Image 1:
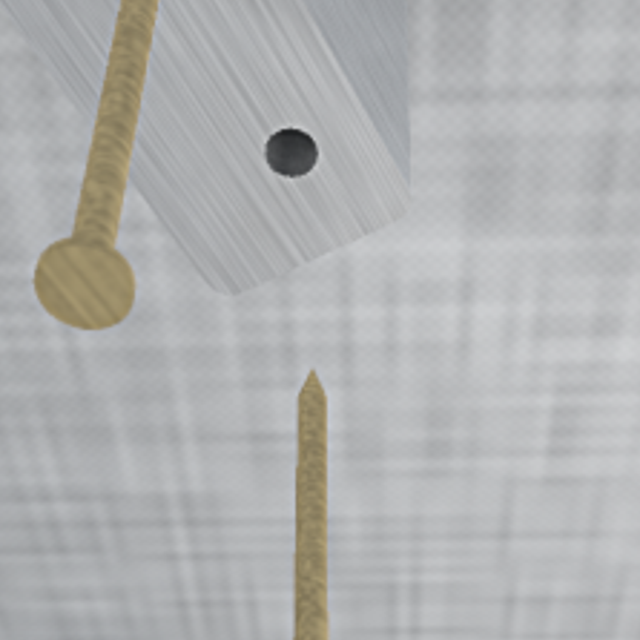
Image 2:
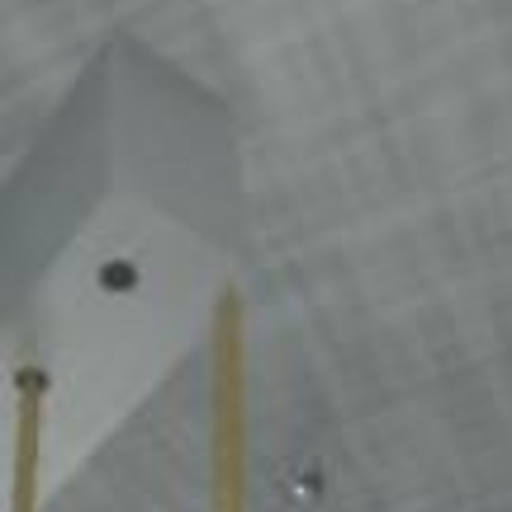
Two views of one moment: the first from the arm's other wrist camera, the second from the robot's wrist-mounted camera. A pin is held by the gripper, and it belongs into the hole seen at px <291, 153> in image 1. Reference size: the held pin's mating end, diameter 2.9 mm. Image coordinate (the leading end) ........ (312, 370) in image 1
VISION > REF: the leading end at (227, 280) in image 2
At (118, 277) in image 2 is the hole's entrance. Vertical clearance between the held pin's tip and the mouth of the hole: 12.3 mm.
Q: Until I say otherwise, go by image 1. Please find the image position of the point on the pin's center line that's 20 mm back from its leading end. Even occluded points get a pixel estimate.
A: (311, 507)
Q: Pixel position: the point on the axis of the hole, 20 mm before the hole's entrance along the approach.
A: (283, 285)
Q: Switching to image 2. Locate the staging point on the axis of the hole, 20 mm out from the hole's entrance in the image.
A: (118, 378)
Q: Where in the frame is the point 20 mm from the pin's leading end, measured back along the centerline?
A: (227, 394)
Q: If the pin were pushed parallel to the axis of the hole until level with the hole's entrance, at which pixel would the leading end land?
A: (222, 220)
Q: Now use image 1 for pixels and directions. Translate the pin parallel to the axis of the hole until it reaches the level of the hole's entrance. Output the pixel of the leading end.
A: (315, 292)
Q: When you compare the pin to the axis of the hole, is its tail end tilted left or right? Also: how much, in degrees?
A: 1° right
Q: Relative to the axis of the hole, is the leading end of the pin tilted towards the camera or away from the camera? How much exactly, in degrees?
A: 3° away
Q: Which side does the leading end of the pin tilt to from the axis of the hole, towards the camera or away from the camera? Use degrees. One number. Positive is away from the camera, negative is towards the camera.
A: 3
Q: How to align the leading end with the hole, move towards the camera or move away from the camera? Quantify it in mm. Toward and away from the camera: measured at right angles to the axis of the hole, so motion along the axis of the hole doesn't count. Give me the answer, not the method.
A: 15.9 mm towards
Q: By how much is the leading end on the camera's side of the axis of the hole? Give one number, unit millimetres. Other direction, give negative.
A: -15.9
